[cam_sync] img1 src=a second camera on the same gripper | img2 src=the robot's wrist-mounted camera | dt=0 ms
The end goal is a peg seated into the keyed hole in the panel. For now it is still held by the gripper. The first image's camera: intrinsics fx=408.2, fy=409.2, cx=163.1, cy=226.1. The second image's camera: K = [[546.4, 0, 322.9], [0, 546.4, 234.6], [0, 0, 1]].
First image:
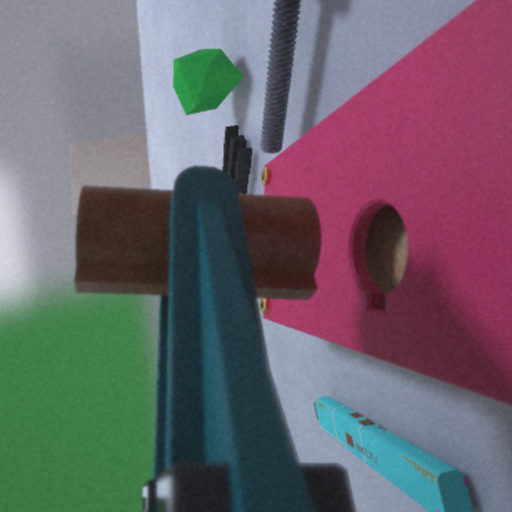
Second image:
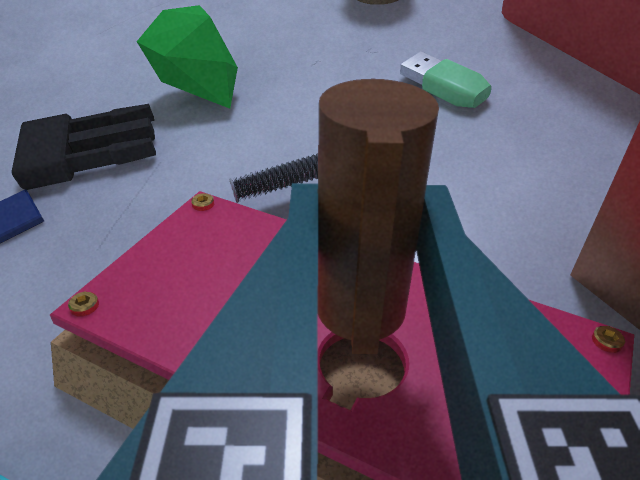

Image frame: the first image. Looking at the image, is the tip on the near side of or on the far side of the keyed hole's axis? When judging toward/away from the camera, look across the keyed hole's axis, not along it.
far side
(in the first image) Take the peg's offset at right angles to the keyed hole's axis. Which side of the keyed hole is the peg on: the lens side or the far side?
the far side
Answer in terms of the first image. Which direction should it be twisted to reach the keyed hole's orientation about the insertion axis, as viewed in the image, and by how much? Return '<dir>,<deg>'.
clockwise,27.2
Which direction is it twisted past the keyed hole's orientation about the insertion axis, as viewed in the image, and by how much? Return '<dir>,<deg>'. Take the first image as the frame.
counterclockwise,27.2
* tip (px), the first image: [301, 241]
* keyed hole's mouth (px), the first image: [374, 248]
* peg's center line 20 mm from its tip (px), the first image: [203, 236]
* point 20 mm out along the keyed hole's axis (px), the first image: [277, 244]
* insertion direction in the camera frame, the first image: [1.00, 0.05, 0.08]
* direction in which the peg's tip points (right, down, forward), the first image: [1.00, 0.05, 0.08]
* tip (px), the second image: [361, 306]
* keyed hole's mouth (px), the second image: [362, 359]
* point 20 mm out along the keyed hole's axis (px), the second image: [369, 293]
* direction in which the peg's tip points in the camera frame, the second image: [-0.02, 0.78, 0.63]
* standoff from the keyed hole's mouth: 15 mm
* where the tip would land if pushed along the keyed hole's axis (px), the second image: [357, 352]
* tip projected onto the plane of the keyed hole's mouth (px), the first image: [369, 244]
